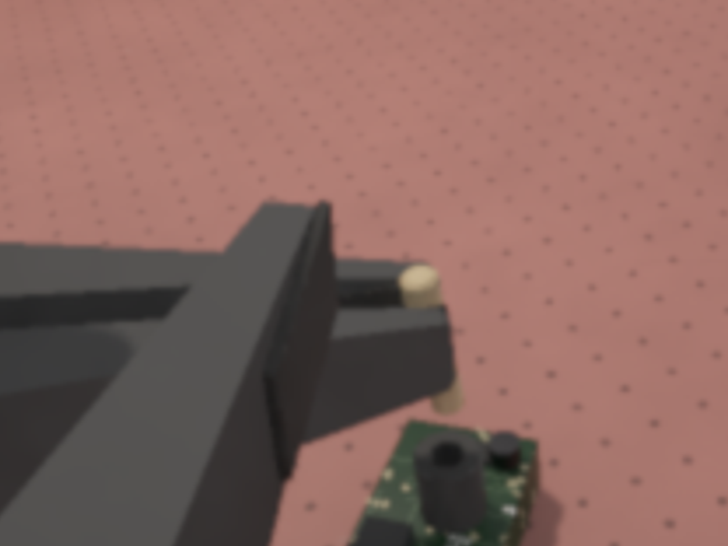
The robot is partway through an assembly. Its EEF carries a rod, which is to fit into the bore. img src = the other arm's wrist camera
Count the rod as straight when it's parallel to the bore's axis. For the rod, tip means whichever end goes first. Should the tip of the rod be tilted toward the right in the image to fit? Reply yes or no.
no
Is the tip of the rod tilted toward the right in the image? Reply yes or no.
yes
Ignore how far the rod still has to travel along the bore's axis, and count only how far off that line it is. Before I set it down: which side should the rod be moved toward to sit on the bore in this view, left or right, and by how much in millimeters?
Left, 1.4 millimeters
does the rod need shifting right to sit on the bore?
no
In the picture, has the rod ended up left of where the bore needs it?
No
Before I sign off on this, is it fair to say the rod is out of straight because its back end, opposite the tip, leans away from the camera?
No
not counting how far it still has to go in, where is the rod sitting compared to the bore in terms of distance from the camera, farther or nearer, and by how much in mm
farther, 2.3 mm
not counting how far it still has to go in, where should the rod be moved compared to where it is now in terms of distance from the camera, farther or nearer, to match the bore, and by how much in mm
nearer, 2.3 mm
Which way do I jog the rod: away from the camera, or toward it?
toward
